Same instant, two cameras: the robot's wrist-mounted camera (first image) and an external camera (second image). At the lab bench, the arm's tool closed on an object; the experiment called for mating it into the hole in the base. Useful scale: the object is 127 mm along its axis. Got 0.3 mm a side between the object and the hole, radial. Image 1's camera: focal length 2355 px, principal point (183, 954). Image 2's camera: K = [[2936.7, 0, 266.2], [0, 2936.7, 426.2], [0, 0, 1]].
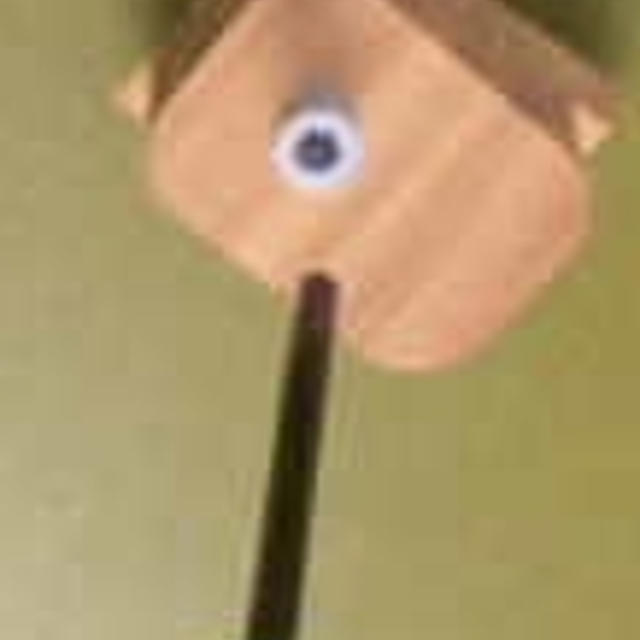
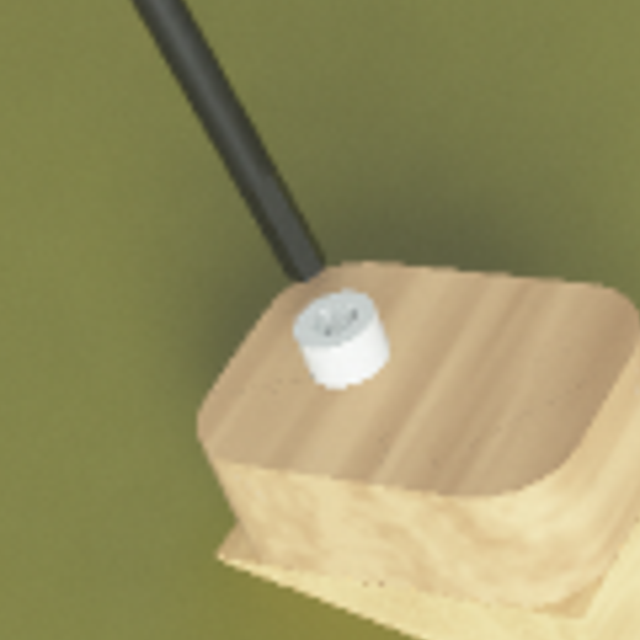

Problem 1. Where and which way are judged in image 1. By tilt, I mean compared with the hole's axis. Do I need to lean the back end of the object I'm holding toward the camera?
No.

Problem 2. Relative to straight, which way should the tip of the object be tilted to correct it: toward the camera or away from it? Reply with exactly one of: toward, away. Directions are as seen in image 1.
toward

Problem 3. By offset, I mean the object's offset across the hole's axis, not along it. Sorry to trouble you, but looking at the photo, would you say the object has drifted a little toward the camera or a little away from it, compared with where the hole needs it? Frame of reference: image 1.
away

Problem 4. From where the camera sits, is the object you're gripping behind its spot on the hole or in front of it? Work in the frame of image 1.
Behind

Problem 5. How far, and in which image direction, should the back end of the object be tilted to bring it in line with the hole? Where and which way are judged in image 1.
5° to the right
